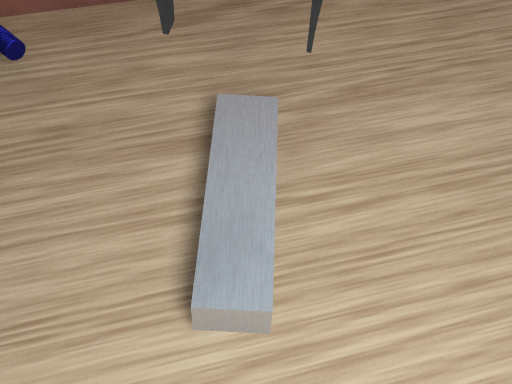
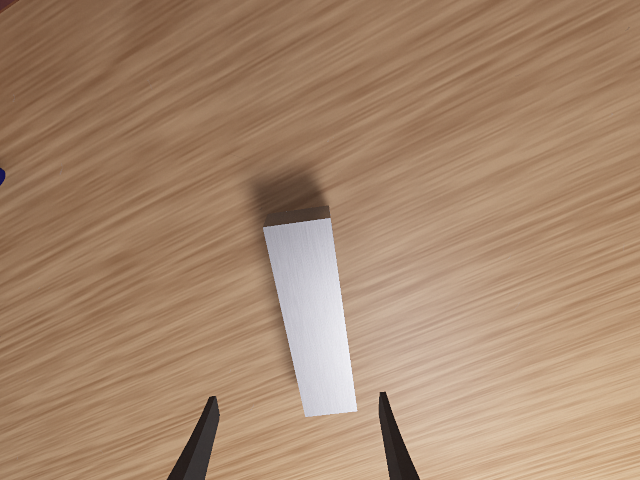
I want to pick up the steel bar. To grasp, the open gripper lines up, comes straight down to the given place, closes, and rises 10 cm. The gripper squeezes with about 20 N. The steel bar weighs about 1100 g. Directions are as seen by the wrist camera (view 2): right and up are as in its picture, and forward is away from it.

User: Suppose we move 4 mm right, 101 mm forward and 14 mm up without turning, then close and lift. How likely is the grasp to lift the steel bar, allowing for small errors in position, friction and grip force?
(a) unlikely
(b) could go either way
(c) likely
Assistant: c

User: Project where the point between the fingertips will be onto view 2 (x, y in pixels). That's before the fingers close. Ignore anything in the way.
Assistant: (312, 317)

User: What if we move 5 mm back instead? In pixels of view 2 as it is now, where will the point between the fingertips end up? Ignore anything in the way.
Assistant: (297, 408)

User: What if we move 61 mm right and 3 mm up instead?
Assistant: (443, 396)

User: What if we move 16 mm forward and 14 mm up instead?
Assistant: (300, 358)

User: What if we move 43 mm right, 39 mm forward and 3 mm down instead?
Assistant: (383, 374)
